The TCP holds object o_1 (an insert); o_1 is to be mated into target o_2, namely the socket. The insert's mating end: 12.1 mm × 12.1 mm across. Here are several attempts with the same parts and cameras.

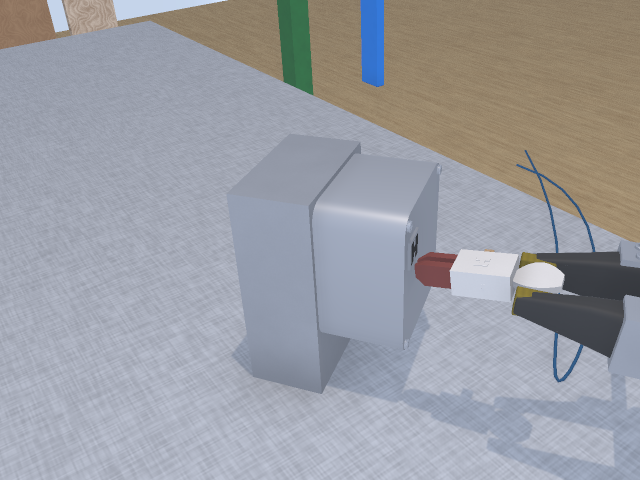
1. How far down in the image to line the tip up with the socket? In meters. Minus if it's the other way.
-0.009

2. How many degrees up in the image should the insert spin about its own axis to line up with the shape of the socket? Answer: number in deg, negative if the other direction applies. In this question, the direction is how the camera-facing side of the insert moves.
0

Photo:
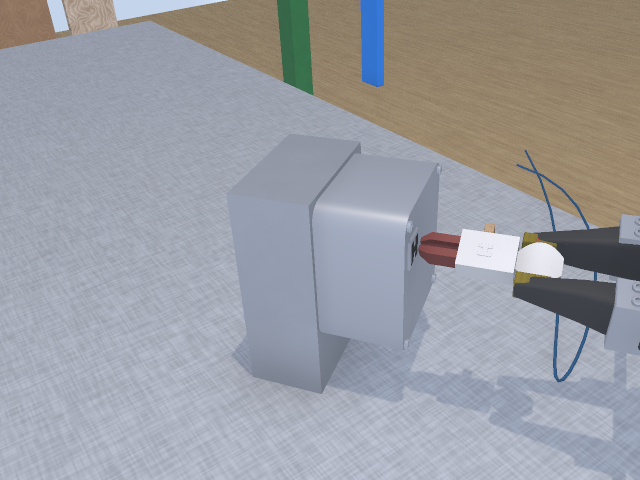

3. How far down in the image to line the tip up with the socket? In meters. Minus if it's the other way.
0.002

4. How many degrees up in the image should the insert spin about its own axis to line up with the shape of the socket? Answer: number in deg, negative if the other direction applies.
30

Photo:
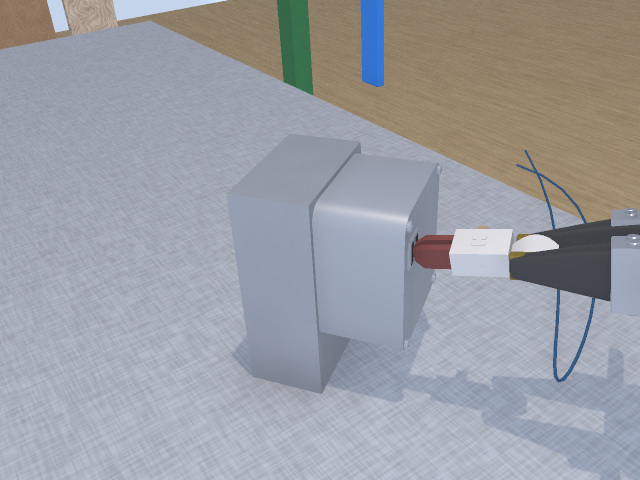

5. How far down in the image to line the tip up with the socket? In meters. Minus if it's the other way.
-0.001

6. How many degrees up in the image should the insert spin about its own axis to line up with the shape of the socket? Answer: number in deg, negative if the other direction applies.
7

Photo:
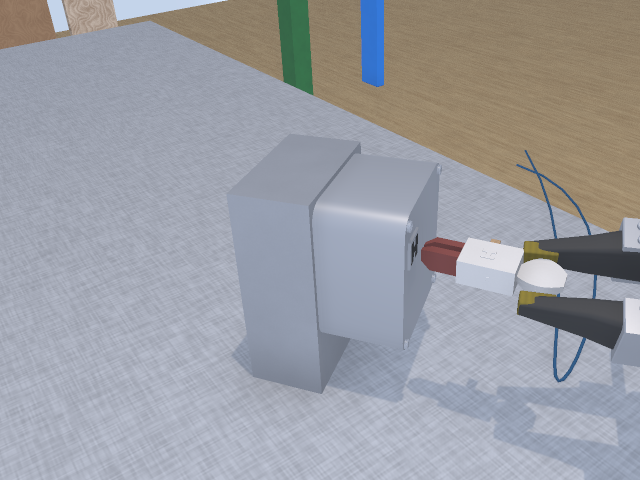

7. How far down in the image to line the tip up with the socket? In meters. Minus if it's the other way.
0.000

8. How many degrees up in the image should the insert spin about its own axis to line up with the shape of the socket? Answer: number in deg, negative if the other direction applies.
5

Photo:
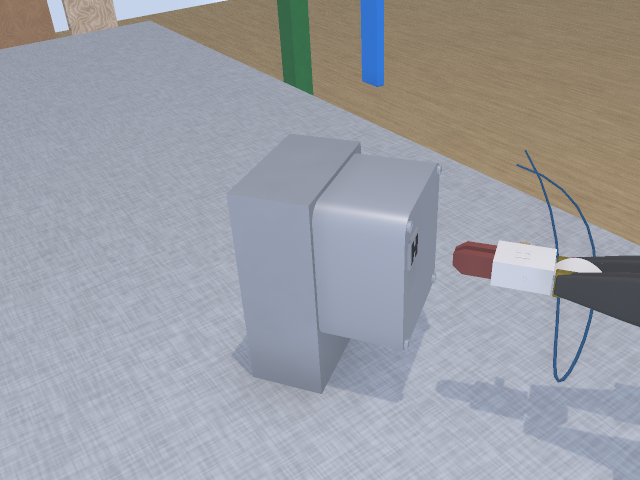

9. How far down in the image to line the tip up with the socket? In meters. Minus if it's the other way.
0.000

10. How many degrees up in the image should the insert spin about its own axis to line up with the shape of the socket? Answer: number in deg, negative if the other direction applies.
-1

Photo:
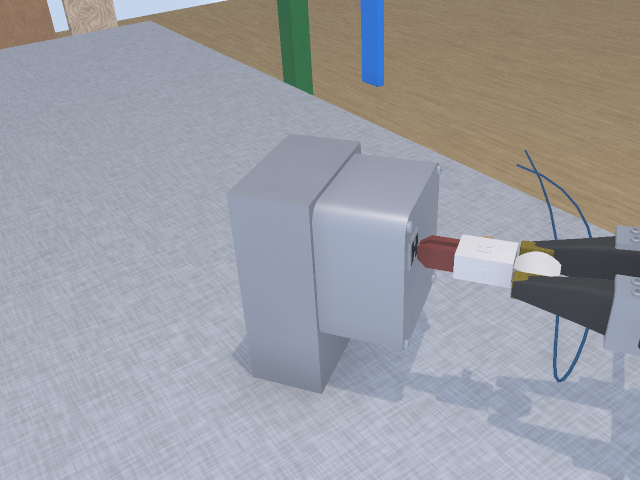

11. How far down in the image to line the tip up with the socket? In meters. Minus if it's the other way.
0.000

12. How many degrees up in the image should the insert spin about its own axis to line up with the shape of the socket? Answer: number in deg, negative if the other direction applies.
0

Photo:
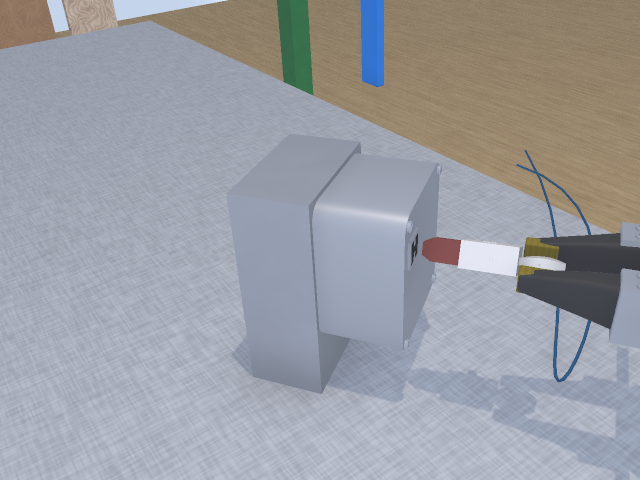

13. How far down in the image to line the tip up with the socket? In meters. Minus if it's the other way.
0.001

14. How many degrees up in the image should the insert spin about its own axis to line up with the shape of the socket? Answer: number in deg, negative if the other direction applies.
-30

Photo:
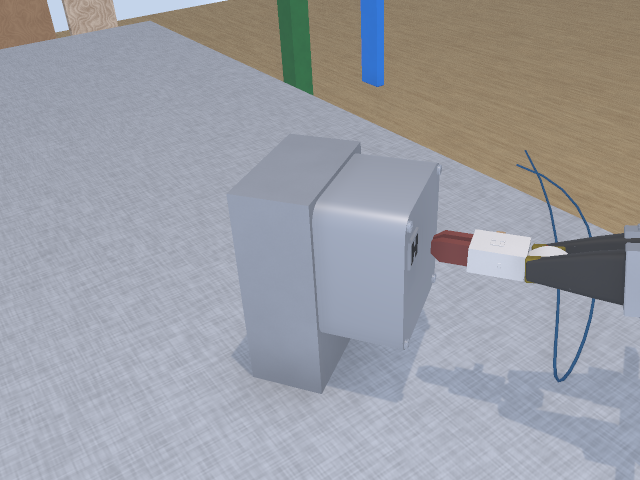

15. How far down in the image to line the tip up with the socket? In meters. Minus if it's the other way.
0.004

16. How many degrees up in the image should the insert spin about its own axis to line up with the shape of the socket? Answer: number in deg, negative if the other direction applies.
-1
